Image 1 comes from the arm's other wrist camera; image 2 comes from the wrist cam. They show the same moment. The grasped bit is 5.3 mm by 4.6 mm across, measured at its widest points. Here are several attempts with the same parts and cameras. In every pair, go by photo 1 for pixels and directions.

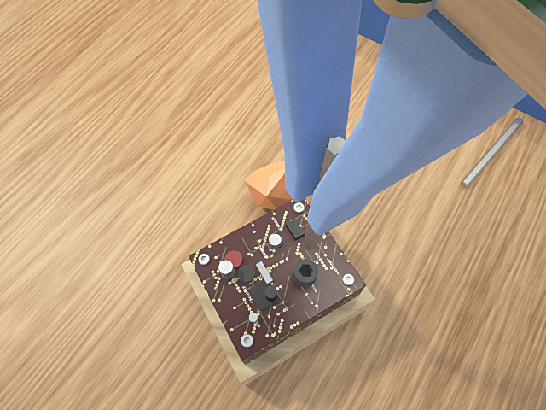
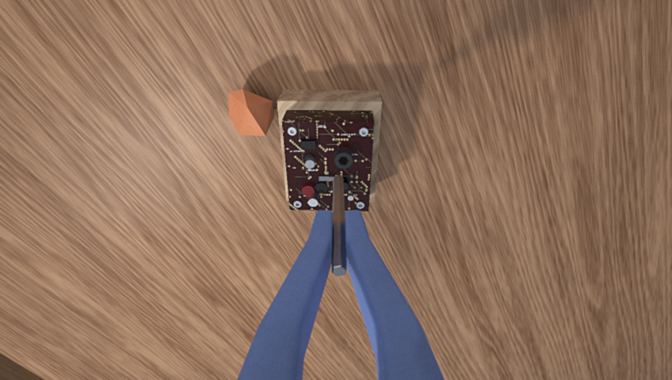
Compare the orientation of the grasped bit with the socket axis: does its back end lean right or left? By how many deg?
2 degrees right

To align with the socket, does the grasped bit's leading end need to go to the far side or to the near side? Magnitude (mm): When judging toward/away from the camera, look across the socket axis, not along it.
3 mm to the near side

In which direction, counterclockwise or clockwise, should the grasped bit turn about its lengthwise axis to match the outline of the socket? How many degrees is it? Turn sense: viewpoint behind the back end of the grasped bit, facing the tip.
17 degrees clockwise
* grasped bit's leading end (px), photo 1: (310, 243)
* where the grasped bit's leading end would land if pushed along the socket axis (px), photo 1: (306, 263)
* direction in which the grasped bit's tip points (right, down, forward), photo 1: [0.00, 0.44, 0.90]

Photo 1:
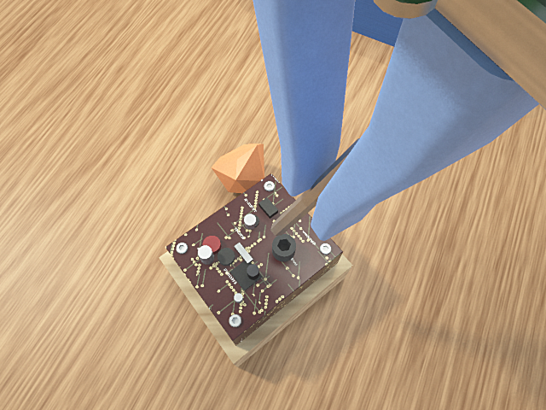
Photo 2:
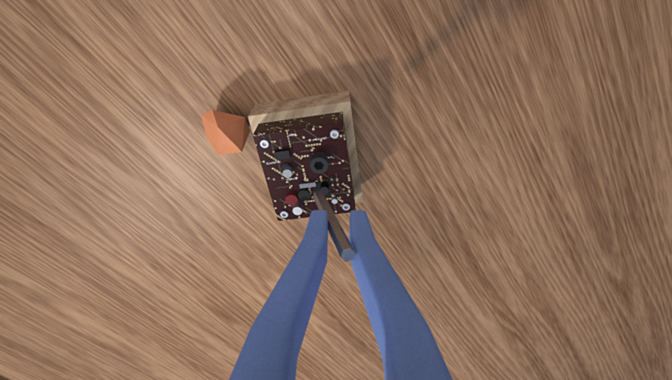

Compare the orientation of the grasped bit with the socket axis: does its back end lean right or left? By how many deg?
18 degrees right

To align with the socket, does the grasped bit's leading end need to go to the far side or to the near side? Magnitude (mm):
3 mm to the far side

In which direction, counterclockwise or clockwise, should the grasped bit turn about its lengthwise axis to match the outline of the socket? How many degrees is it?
3 degrees clockwise
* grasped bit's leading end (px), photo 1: (277, 229)
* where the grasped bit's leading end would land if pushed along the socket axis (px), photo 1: (276, 250)
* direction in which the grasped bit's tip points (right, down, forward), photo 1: [-0.30, 0.36, 0.89]

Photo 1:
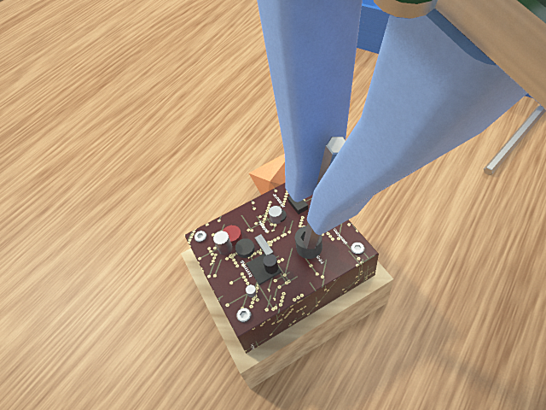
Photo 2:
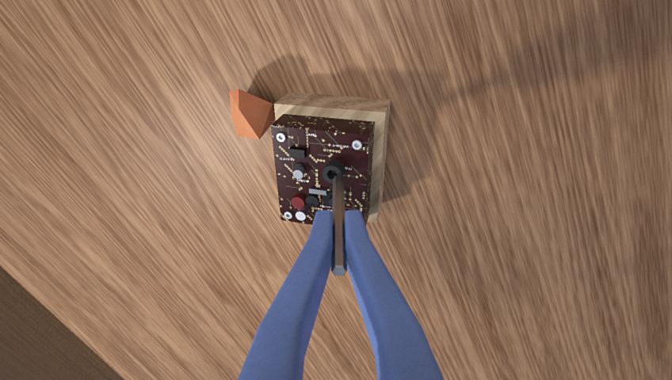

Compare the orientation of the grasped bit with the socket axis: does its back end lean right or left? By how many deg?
7 degrees right

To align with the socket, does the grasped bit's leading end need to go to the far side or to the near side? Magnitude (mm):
4 mm to the far side

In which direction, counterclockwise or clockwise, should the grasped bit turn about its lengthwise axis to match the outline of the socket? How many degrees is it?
0 degrees
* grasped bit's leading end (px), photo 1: (310, 243)
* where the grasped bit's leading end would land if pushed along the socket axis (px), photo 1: (310, 245)
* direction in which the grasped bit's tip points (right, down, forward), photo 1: [0.00, 0.44, 0.90]
